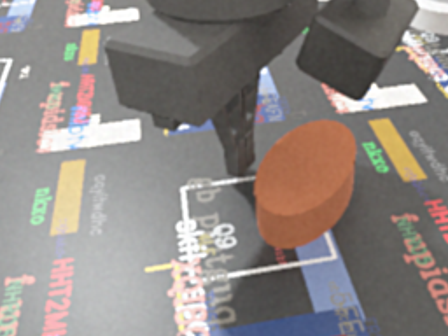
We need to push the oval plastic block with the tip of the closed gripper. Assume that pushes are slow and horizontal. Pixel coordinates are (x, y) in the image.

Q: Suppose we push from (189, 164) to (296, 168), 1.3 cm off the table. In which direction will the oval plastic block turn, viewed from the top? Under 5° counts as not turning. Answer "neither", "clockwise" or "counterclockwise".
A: clockwise

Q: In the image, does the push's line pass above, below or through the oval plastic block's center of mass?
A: Above it

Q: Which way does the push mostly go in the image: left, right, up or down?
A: right
